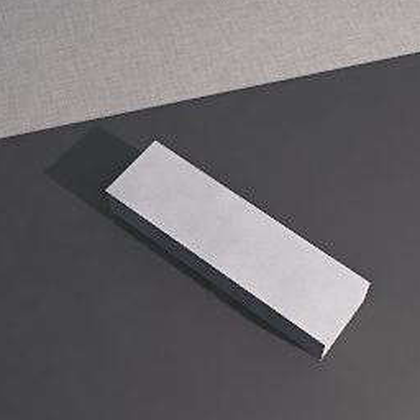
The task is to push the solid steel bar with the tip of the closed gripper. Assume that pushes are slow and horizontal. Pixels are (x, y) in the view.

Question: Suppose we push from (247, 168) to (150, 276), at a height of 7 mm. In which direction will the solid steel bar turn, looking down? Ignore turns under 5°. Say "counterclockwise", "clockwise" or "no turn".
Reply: counterclockwise
